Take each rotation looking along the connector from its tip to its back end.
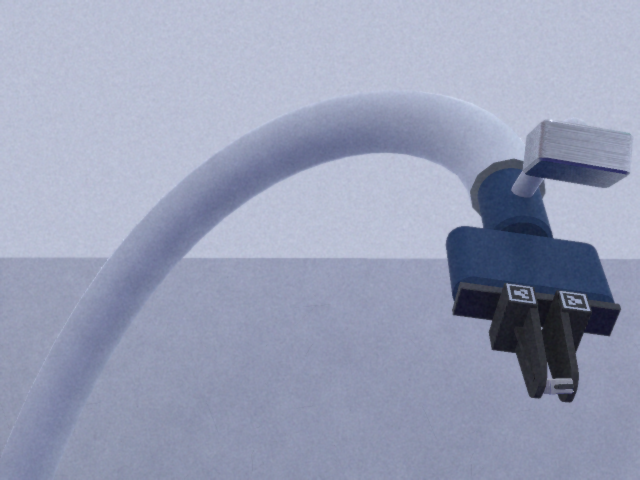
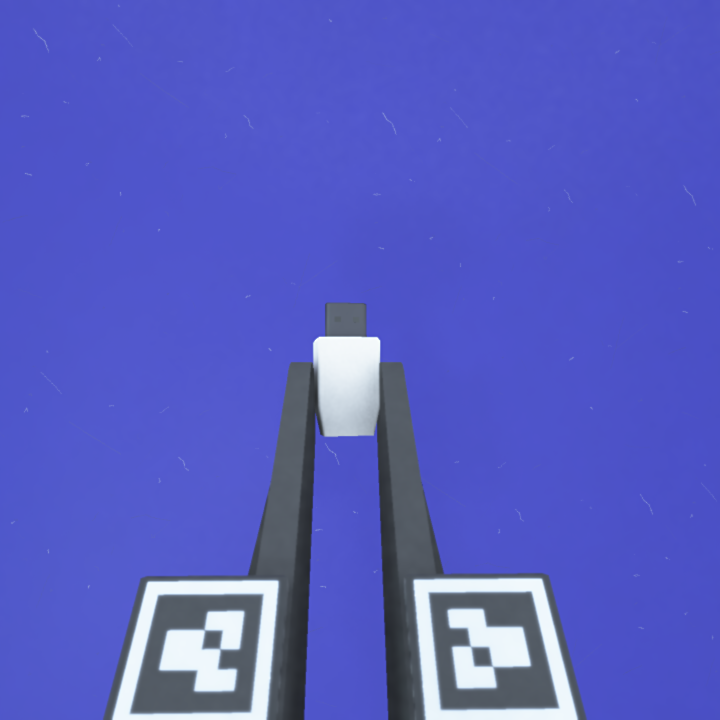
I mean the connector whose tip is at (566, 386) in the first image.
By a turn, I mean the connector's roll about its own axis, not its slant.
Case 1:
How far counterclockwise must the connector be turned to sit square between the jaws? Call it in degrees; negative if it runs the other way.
-11
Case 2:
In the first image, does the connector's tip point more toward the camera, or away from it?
toward
